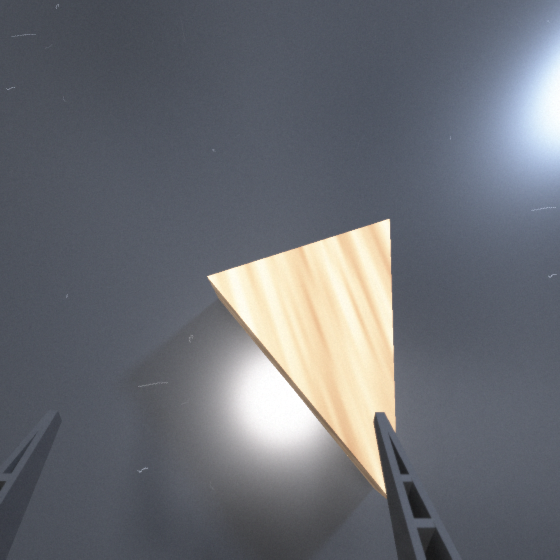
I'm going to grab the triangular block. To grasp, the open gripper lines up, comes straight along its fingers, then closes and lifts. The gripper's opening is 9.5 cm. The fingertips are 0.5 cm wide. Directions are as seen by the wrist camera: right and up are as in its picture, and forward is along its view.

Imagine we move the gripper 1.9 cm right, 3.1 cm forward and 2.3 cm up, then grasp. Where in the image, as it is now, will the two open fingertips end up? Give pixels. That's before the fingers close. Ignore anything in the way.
[153, 328] and [407, 330]

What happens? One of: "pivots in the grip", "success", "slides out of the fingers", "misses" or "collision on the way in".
success
